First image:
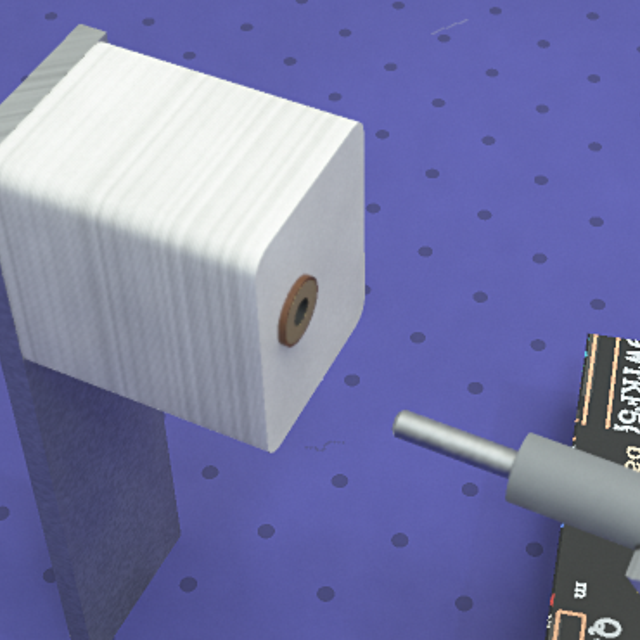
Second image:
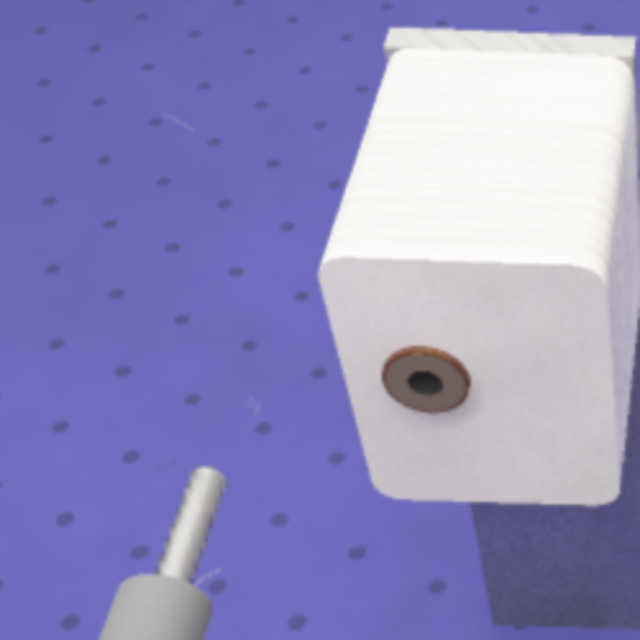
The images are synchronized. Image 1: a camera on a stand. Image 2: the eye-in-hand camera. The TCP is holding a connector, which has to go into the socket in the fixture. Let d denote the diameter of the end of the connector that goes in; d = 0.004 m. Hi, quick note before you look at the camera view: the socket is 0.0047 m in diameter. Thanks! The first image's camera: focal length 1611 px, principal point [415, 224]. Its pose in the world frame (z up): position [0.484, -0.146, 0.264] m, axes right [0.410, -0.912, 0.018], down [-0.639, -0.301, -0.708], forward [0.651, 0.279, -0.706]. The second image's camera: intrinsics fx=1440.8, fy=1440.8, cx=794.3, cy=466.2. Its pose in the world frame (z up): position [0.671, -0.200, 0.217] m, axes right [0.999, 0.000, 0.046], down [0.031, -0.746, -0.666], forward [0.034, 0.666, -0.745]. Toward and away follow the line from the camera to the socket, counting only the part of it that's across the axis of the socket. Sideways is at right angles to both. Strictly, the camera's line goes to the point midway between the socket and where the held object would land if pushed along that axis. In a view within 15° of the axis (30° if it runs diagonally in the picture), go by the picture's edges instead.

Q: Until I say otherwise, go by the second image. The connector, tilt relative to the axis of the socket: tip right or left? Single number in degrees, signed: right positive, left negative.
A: 0
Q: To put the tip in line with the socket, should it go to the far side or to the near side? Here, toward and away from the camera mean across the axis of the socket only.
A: Far side
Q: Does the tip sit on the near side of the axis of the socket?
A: Yes
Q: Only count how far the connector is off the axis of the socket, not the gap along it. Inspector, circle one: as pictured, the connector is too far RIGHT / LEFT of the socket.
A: Left
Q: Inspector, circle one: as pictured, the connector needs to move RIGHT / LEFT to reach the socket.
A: Right
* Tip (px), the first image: [396, 421]
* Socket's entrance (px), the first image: [301, 311]
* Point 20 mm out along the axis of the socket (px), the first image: [421, 354]
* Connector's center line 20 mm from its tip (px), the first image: [533, 472]
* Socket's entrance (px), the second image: [425, 383]
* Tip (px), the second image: [210, 475]
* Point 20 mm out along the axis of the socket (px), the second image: [397, 498]
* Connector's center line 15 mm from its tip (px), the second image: [173, 579]
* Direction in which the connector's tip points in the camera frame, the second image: [0.00, -0.75, 0.66]
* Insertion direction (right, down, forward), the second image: [0.00, -0.75, 0.67]
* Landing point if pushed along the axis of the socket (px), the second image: [262, 329]
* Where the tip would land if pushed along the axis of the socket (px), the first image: [236, 363]
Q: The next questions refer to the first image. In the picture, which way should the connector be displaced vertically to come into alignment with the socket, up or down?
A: Up
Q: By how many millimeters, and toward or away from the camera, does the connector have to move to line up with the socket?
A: 18.6 mm away from the camera.
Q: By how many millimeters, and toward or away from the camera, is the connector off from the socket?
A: 18.6 mm toward the camera.
